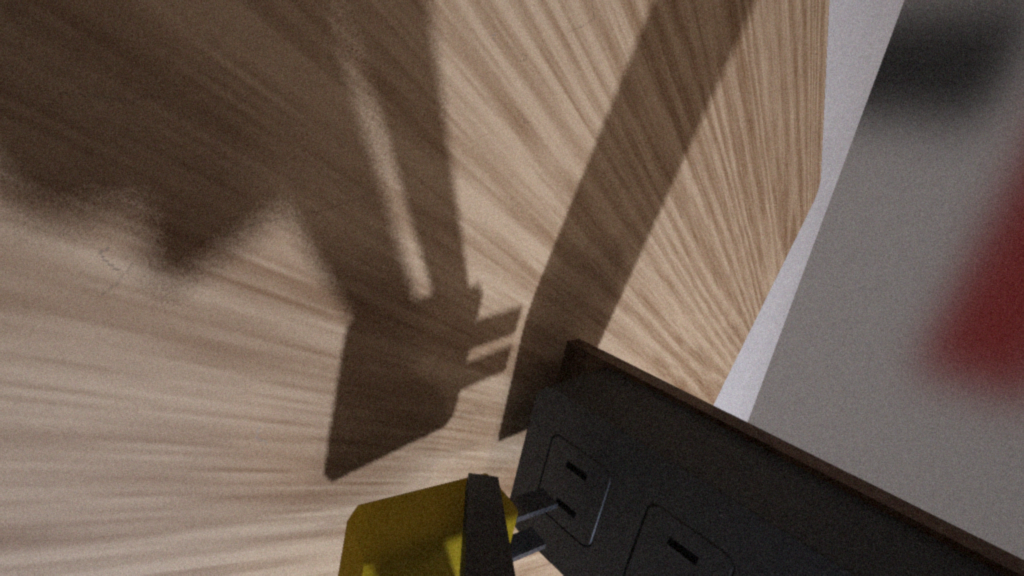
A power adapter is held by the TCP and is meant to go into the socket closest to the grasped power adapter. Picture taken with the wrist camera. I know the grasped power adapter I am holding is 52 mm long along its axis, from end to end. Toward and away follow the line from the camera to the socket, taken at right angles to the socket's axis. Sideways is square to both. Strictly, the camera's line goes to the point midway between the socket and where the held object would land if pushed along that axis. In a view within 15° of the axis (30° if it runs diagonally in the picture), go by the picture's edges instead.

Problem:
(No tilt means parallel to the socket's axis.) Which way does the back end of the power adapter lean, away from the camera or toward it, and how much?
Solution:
Away from the camera, 3 degrees.
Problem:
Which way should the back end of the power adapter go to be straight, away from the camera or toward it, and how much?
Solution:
Toward the camera, 3 degrees.
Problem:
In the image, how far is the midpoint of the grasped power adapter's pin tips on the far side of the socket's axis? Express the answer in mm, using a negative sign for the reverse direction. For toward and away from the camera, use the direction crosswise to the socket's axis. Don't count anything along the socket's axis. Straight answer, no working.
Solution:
5
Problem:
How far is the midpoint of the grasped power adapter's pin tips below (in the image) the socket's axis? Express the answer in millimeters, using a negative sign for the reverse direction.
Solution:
2
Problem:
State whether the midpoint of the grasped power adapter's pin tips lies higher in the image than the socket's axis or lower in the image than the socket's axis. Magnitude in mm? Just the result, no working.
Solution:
2 mm lower
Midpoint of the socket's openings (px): [570, 489]
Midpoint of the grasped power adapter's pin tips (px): [544, 517]
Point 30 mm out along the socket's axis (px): [493, 540]
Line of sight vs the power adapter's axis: 52 deg
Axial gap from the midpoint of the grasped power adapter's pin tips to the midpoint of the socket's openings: 9 mm
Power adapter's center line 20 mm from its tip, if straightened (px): [491, 554]
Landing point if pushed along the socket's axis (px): [564, 504]
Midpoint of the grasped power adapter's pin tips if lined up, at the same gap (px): [551, 502]
